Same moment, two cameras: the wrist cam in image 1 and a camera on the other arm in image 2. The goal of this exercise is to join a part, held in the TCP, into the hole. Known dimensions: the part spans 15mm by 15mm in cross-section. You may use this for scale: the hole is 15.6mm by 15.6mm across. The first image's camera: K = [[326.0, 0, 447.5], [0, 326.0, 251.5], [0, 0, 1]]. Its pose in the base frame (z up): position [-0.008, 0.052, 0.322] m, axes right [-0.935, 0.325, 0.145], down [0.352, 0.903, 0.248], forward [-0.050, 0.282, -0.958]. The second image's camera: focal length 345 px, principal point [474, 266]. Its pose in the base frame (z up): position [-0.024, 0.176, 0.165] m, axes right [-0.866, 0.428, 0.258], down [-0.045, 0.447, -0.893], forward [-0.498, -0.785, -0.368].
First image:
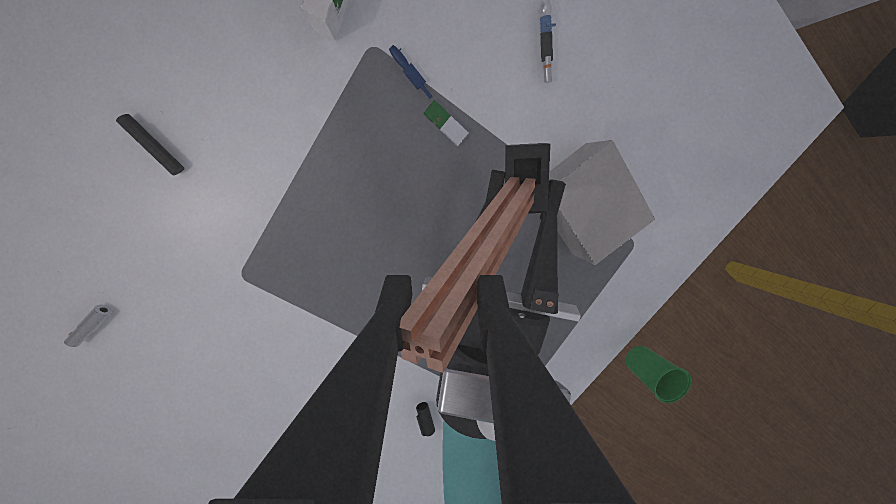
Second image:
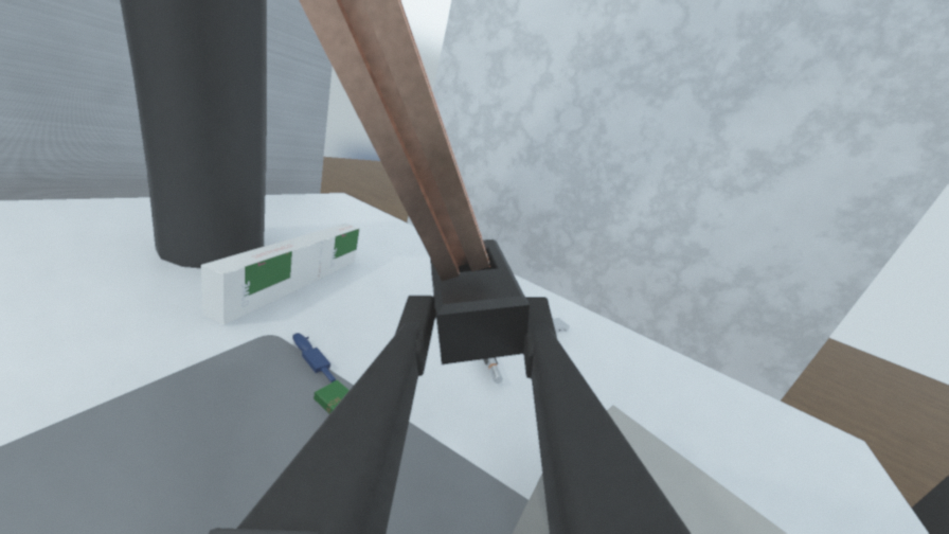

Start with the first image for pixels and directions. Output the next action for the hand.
Tilt the part's rear end 16° to the right and 13° toward the top of the picture, pivoting on its tip. Twist it 3° anticlockwise, as seen from its rear end. Shift the part 3.0 mm to the right and 9.9 mm toward the top of the picture. Then slide it straight in.
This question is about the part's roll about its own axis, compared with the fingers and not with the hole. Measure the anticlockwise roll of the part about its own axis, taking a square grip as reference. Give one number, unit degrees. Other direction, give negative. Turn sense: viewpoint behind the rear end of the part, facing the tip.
4
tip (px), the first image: [522, 189]
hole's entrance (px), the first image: [527, 172]
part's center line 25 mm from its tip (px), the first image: [511, 206]
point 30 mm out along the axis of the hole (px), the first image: [532, 178]
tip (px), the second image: [462, 257]
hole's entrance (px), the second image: [469, 258]
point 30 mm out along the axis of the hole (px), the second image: [467, 171]
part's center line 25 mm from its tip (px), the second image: [434, 190]
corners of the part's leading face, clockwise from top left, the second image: [437, 249], [481, 235], [490, 266], [441, 281]
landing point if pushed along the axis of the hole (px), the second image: [463, 274]
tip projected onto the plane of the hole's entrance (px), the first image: [521, 188]
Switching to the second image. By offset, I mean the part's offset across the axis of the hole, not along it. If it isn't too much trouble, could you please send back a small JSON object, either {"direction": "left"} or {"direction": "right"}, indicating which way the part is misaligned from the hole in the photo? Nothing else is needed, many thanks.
{"direction": "left"}
